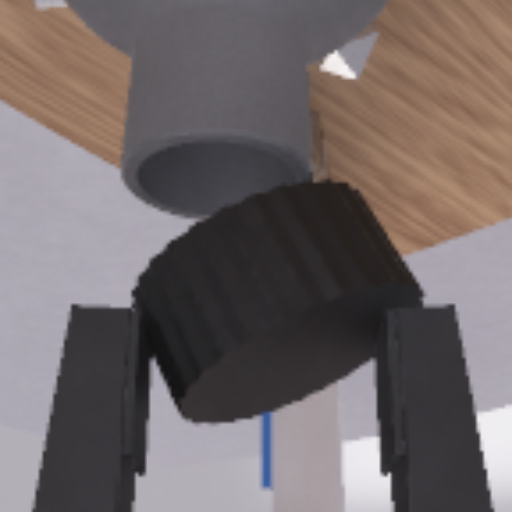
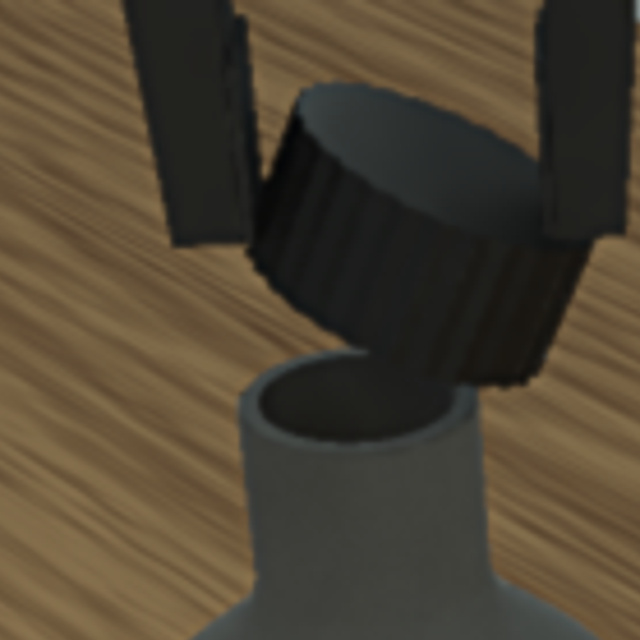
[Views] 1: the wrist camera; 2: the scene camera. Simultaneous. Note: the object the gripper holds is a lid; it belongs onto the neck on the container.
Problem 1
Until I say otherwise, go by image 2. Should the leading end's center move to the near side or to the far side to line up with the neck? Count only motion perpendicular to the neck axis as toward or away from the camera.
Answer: Far side
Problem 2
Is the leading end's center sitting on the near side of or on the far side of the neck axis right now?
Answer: Near side
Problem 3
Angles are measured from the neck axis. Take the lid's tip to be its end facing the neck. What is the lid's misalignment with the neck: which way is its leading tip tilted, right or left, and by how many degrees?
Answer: Left, 25 degrees
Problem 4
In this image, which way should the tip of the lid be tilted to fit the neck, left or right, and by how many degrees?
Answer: Right, 25 degrees
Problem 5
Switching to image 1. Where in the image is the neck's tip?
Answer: (215, 181)
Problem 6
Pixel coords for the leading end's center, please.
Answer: (251, 260)
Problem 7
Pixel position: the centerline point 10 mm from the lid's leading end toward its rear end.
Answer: (288, 329)
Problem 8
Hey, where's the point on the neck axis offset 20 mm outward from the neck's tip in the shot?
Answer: (211, 334)
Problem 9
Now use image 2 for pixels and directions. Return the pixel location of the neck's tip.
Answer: (357, 397)
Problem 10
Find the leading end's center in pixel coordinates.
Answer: (395, 302)
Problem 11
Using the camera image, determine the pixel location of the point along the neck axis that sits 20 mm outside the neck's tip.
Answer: (339, 197)
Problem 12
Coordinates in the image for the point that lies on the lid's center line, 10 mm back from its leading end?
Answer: (433, 206)
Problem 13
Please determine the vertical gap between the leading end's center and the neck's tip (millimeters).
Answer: 10.1 mm
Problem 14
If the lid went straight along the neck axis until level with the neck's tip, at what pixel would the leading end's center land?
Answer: (403, 402)
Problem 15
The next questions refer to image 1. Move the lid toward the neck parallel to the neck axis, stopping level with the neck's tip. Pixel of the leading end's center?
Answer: (252, 186)
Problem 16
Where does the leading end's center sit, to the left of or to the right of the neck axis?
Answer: Right
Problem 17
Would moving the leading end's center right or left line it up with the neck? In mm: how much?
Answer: Left, 4.5 mm
